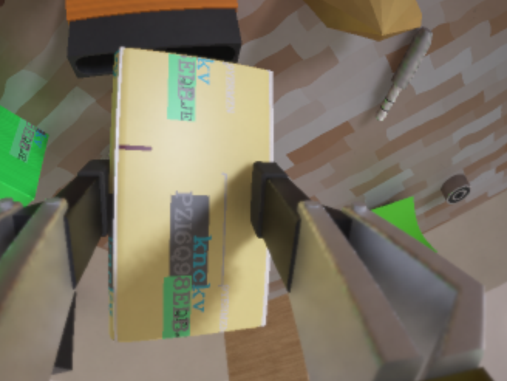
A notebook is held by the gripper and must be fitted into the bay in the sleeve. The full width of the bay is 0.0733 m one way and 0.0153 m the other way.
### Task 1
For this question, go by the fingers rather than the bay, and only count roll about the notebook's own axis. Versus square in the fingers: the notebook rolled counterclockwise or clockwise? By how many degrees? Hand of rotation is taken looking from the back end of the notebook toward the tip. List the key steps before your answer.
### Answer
Across its tip, its midline runs from (116, 51) to (265, 74)
Square in the fingers, that would run from (116, 61) to (275, 66)
So it's rolled about 20° clockwise
=> 20° clockwise

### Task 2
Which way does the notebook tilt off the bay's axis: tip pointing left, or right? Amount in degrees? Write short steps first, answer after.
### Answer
Tip at (196, 61)
50 mm back along its center line: (194, 176)
If it were straight, that would be at (207, 171)
The difference has a component of 12.4 px left
At about 2.5 px/mm, that's 12.4 / 2.5 = 5.0 mm
Its back end leans asin(5.0 / 50) = 6° that way, so its tip points right
=> 6° right

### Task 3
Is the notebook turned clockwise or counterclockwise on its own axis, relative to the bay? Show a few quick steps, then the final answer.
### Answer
Across its tip, its midline runs from (116, 51) to (265, 74)
Matched to the bay, that would run from (116, 61) to (275, 66)
So it's rolled about 20° clockwise
=> clockwise

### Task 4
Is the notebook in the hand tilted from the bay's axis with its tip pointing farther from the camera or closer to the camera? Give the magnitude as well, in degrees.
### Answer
14° closer

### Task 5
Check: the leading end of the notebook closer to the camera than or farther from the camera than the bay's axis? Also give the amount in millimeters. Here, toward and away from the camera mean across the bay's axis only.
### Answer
6.6 mm closer
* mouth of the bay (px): (155, 59)
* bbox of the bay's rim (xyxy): [72, 45, 236, 75]
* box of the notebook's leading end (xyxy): [116, 48, 268, 75]
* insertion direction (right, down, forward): [-0.07, -0.98, 0.20]
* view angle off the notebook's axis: 70°
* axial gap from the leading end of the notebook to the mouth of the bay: 7.6 mm
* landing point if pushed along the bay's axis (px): (194, 47)
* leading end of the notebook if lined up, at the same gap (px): (155, 73)
